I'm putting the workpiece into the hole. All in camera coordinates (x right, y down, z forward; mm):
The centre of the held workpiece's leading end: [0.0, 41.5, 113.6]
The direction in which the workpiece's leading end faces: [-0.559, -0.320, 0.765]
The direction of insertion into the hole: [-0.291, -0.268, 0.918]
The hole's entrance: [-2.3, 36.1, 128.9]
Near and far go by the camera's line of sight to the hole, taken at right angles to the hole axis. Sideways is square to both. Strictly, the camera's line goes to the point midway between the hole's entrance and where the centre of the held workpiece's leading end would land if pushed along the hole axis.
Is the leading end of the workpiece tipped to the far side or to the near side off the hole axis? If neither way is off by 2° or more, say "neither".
Near side
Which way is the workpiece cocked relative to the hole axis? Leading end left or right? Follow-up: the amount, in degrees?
Left, 14°
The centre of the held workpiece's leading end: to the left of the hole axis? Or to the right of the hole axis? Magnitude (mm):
Left, 2.7 mm
